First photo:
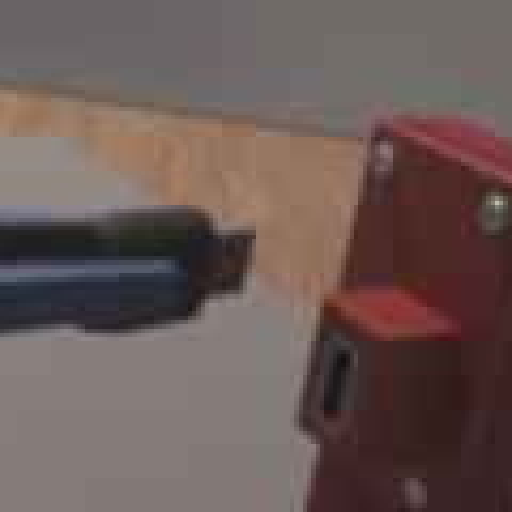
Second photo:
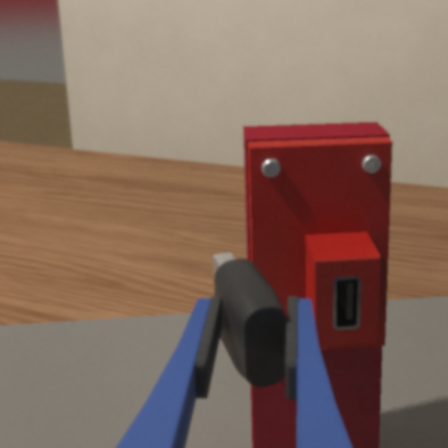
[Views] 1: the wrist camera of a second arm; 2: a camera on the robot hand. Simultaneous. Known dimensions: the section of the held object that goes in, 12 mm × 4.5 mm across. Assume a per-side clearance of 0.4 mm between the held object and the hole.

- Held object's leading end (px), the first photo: (241, 256)
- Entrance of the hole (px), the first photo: (336, 384)
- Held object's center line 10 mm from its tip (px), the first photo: (199, 262)
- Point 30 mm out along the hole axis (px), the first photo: (164, 410)
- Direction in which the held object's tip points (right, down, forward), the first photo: [0.68, -0.15, 0.72]
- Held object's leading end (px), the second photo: (222, 277)
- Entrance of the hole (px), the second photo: (346, 303)
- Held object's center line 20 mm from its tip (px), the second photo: (246, 315)
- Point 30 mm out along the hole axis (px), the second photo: (375, 377)
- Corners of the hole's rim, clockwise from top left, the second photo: (336, 280), (358, 278), (357, 326), (335, 327)
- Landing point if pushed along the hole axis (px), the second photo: (222, 275)
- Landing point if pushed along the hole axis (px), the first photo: (245, 256)
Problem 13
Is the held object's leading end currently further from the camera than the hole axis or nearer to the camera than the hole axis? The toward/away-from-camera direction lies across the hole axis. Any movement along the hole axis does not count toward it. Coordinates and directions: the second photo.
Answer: Nearer
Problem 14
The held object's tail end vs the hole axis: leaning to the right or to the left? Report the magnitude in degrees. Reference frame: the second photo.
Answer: 13.5° right
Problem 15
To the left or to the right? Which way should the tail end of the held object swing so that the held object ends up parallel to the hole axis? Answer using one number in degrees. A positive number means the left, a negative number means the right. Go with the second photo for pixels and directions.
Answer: 13.5
